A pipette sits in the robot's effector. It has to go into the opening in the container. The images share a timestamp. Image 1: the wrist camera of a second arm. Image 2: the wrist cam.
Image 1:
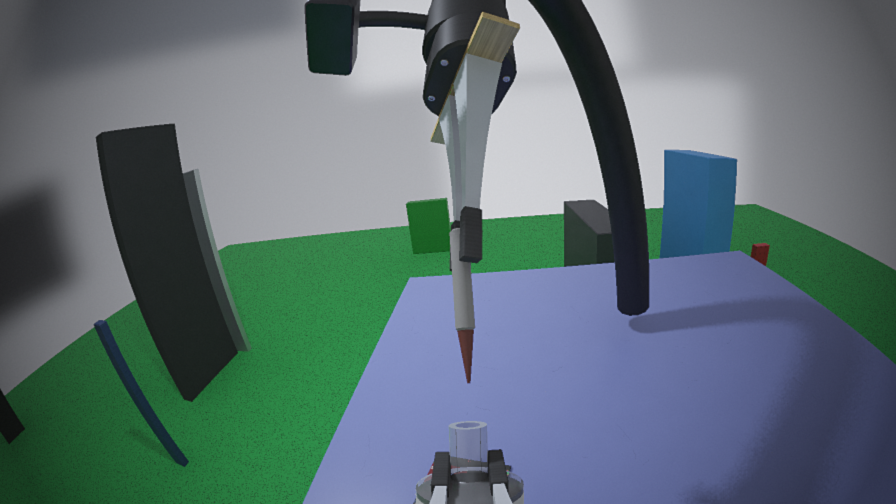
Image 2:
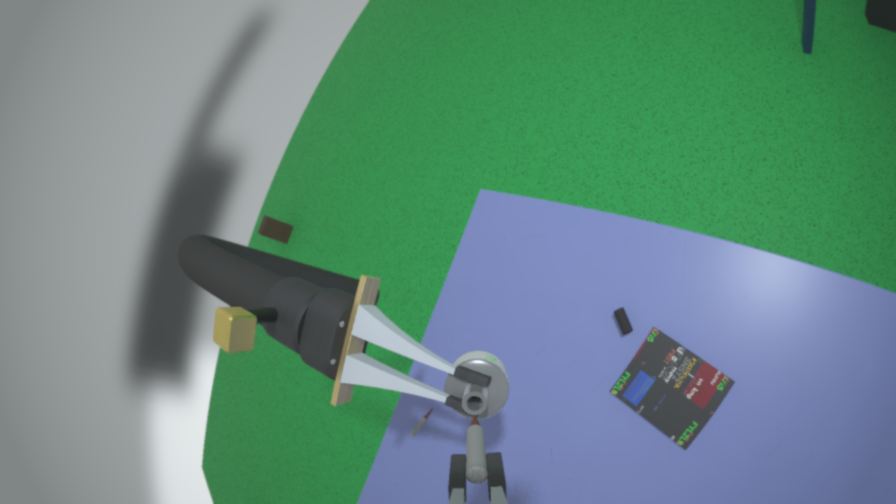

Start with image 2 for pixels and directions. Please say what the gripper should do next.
Swing the pipette's rear end 4° left, pivoting on its tip. Shift the pipette 1.2 mm left and 1.4 mm closer to the camera. Then slide it straight in.
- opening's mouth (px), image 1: (467, 425)
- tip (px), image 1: (468, 383)
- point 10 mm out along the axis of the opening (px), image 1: (467, 404)
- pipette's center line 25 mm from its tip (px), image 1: (465, 330)
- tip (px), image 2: (474, 415)
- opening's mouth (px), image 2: (474, 403)
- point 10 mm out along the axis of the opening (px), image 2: (473, 408)
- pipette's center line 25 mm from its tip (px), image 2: (475, 431)
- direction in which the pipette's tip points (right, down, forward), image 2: [0.06, 0.09, 0.99]
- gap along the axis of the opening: 19.7 mm
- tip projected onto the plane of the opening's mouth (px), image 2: (476, 405)
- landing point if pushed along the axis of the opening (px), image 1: (470, 424)
